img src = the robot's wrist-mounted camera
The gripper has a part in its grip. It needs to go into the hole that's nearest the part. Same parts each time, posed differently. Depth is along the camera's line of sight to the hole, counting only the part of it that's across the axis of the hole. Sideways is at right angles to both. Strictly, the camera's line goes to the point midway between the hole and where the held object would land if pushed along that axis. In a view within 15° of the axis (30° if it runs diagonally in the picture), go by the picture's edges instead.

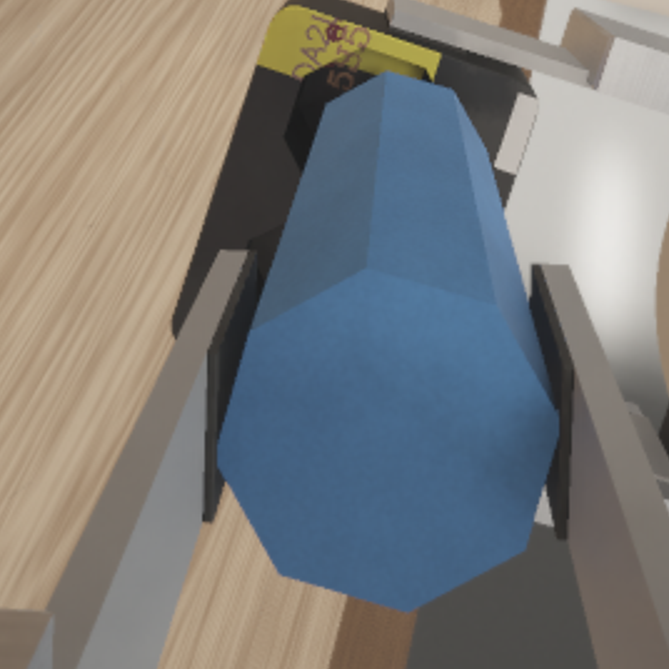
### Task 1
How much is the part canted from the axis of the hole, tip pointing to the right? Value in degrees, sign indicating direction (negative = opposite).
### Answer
0
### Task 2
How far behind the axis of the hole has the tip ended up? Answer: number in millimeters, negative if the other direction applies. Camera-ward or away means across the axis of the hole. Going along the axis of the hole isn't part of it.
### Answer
2.2
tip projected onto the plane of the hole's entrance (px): (397, 143)

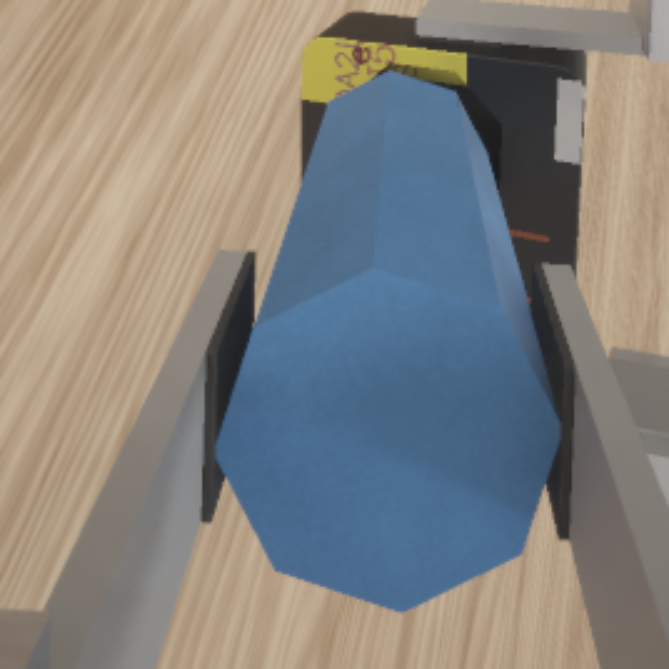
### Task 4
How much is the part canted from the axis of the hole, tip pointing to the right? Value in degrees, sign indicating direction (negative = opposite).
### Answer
-12
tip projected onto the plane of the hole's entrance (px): (407, 142)
